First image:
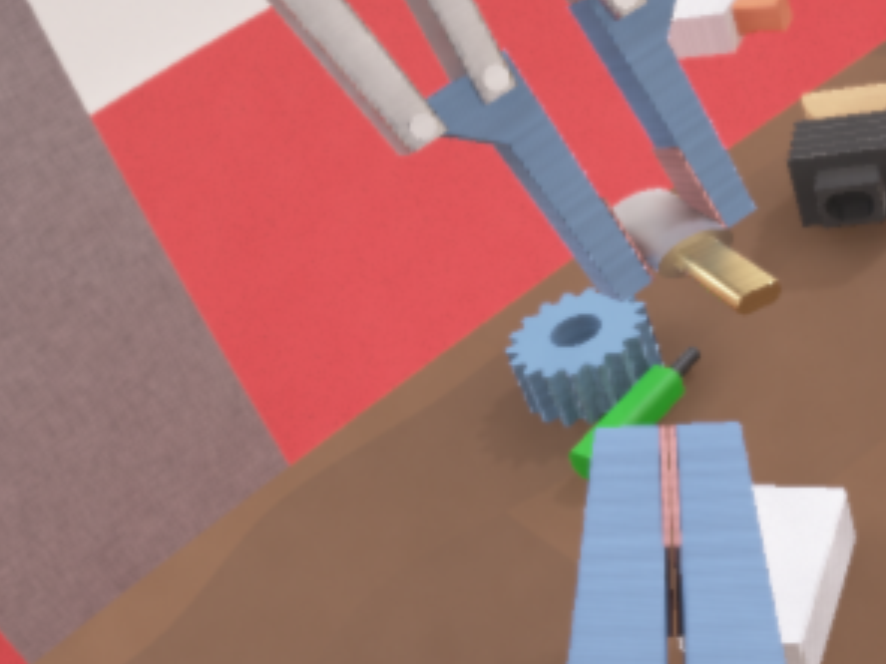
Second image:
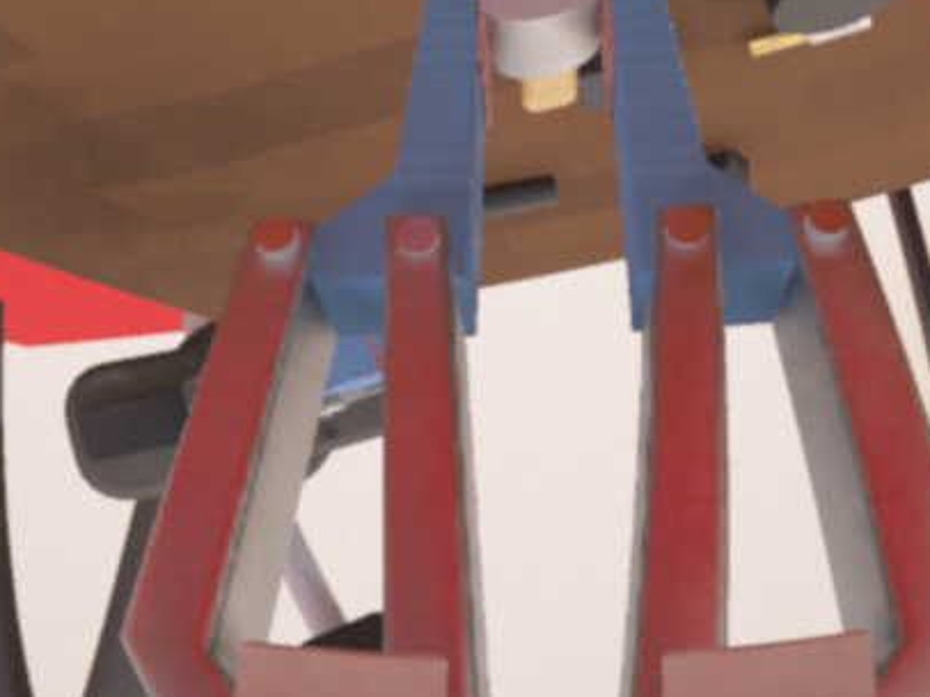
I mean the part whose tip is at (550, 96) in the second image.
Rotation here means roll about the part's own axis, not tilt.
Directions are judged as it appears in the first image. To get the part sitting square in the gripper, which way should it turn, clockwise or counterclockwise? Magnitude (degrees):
13 degrees counterclockwise
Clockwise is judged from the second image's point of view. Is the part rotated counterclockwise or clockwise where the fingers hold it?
Counterclockwise
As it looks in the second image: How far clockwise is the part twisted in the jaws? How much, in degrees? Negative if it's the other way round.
-13
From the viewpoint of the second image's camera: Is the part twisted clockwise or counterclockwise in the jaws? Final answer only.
Counterclockwise
